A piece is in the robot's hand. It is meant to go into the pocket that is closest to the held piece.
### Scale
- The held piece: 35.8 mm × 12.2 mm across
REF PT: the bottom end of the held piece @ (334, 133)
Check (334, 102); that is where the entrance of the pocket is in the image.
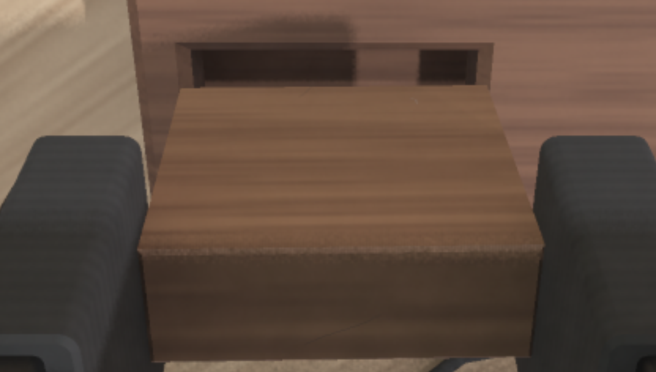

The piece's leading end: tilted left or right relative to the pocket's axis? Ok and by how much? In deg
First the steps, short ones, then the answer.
Leading end at (334, 133)
30 mm back along its center line: (339, 259)
If it were straight, that would be at (332, 277)
The difference has a component of 6.8 px right
At about 10.22 px/mm, that's 6.8 / 10.22 = 0.7 mm
Its tail end leans asin(0.7 / 30) = 1° that way, so its leading end points left
Answer: left, 1°
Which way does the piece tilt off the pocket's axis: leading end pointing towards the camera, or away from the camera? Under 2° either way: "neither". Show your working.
If it were straight, the piece would be seen about 28° from end-on
It's seen about 24° from end-on
Its tail end leans 28 - 24 = 4° towards the camera, so its leading end points away from the camera
Answer: away
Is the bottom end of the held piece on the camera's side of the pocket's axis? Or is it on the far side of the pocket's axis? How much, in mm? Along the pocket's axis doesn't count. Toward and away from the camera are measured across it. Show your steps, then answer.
Leading end at (334, 133), pocket at (334, 102)
Gap along the axis ≈ 11.5 mm
Pushed straight in, it lands at (334, 91)
Its miss has a component of 11.0 px towards the camera
Scale that way ≈ 7.08 px/mm
Offset = 11.0 / 7.08 = 1.6 mm
Answer: camera's side, 1.6 mm
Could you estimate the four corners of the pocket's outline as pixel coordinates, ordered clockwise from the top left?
(188, 55), (479, 55), (472, 146), (197, 146)
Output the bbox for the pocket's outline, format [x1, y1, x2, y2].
[188, 55, 479, 146]
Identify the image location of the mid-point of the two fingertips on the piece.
(340, 257)
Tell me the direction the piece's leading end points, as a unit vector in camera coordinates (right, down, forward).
[-0.02, -0.54, 0.84]
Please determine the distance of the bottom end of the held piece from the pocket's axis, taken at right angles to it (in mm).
1.6 mm
